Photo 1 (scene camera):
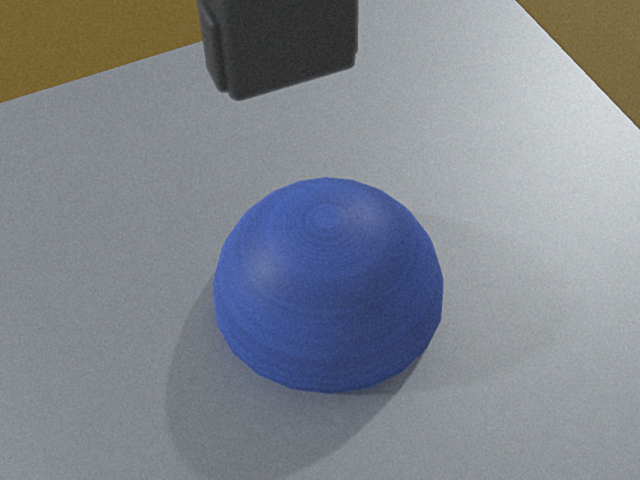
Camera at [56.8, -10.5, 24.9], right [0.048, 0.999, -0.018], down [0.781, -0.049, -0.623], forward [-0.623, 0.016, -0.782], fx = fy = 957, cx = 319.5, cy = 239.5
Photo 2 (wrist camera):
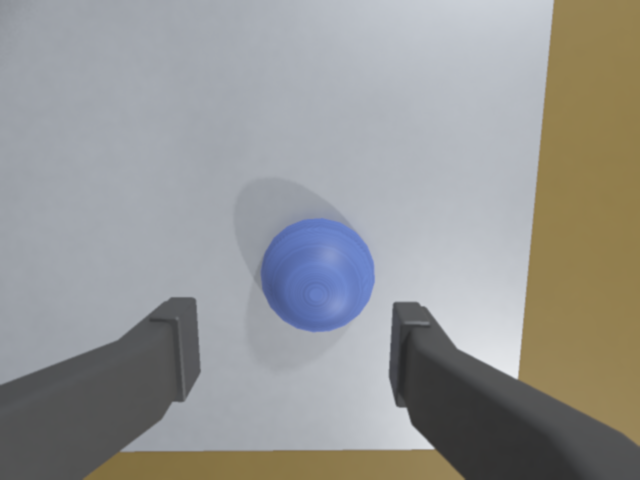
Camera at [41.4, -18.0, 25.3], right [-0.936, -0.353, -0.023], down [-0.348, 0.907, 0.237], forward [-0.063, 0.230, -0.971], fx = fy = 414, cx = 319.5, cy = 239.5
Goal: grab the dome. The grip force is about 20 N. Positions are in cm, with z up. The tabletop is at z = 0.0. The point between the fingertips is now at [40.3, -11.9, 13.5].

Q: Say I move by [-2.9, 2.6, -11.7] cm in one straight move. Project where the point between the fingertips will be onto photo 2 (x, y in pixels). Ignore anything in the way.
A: [341, 300]

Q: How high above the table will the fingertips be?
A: 1.7 cm

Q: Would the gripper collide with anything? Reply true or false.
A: true

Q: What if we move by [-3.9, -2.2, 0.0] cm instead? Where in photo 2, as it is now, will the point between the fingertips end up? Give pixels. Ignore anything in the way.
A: [438, 321]

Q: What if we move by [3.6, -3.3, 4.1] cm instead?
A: [160, 231]

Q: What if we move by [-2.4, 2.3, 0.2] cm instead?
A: [338, 427]

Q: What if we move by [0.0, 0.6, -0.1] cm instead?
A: [287, 353]

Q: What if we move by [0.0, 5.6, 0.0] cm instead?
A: [239, 476]

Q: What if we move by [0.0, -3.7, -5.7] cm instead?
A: [334, 202]

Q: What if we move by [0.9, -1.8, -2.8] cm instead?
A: [295, 252]

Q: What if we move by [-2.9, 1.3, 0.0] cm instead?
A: [365, 401]
